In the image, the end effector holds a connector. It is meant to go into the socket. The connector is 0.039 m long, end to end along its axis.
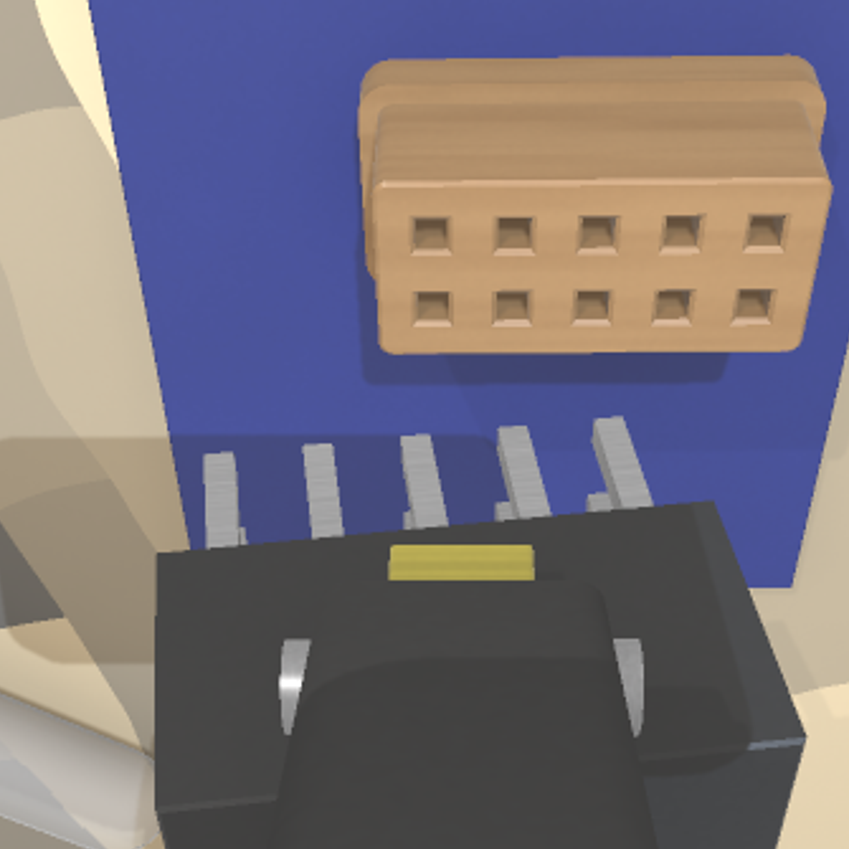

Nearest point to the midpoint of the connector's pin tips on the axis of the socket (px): [619, 472]
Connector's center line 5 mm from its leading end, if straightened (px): [415, 524]
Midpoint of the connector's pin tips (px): [416, 484]
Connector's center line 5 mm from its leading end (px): [423, 523]

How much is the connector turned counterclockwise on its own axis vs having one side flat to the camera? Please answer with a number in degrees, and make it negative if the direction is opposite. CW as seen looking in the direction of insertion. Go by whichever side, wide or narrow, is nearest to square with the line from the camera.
-7

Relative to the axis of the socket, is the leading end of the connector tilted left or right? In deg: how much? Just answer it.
Left, 8°
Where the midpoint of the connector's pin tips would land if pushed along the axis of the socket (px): [422, 284]
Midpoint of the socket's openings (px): [595, 272]

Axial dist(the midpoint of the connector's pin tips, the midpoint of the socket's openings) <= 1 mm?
No
